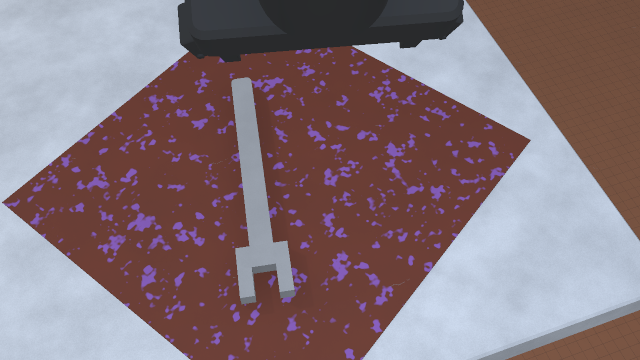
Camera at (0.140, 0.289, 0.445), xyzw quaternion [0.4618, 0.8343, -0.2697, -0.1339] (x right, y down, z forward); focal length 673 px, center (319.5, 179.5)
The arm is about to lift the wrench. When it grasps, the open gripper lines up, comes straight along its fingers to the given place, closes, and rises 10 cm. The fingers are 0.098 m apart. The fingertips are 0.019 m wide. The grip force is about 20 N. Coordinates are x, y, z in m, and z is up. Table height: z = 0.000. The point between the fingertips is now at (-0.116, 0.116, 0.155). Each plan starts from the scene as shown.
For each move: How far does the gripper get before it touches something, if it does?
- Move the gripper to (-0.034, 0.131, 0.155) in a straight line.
All the way
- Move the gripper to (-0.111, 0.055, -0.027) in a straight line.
About 0.159 m
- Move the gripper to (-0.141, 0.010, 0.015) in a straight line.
All the way
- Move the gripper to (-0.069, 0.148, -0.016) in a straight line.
About 0.148 m
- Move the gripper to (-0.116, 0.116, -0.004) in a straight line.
About 0.140 m
